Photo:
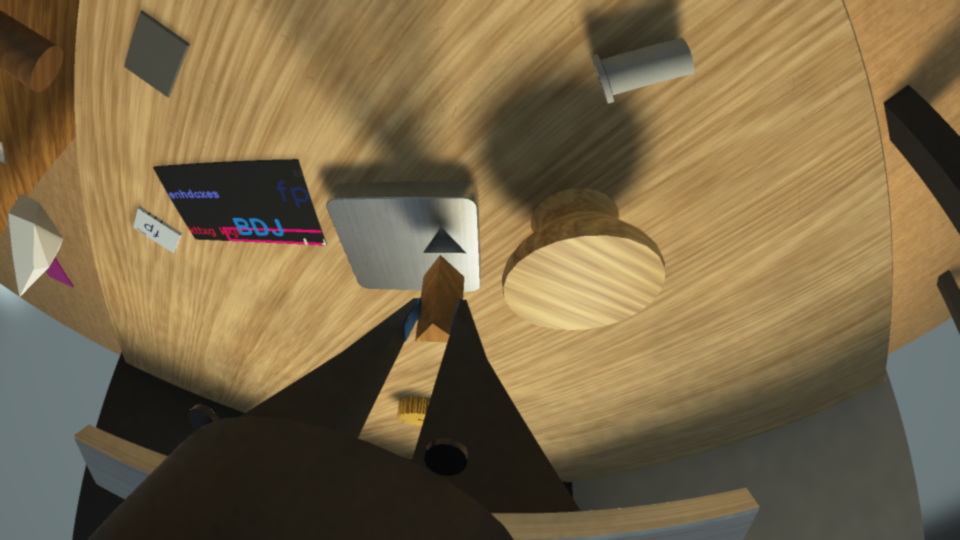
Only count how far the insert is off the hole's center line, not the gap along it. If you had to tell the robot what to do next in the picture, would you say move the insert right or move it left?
I'd say move it left.
